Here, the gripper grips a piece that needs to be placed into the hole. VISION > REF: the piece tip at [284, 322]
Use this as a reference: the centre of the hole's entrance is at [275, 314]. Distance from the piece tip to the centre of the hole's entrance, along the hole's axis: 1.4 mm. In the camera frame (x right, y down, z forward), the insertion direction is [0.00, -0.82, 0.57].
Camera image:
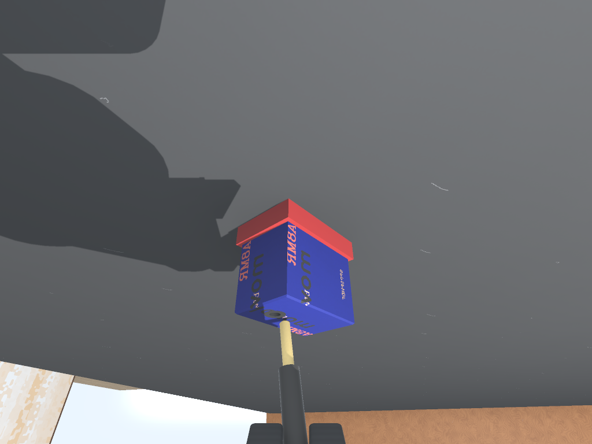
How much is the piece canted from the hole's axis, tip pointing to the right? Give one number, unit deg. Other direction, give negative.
-6
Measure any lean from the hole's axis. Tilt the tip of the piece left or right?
Right
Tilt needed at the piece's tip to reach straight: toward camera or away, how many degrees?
Toward, 13°
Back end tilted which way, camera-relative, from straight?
Toward the camera.
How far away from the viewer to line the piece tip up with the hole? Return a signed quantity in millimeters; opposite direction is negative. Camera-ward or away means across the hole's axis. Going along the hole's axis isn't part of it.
-4.6
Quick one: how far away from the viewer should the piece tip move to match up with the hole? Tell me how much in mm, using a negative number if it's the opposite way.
-4.6
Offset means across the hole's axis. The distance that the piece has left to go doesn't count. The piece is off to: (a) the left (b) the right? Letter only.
b
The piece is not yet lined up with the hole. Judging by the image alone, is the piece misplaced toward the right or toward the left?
Toward the right
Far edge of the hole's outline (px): [275, 316]
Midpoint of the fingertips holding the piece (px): [296, 437]
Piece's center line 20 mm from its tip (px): [289, 374]
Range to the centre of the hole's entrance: 12.5 cm
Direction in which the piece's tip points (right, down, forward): [-0.11, -0.67, 0.74]
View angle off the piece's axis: 60°
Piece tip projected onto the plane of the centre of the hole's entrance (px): [284, 318]
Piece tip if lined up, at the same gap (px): [274, 318]
